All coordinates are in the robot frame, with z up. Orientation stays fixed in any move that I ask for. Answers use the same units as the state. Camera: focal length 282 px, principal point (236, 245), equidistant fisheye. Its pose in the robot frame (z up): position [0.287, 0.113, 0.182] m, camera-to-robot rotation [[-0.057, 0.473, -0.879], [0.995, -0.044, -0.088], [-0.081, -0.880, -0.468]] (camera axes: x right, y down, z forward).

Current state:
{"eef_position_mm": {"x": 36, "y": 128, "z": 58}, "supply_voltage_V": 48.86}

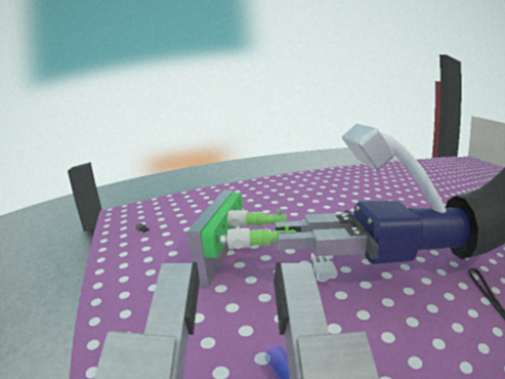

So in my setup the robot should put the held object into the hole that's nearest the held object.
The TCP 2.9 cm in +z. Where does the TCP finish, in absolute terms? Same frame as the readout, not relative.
{"x": 36, "y": 128, "z": 87}
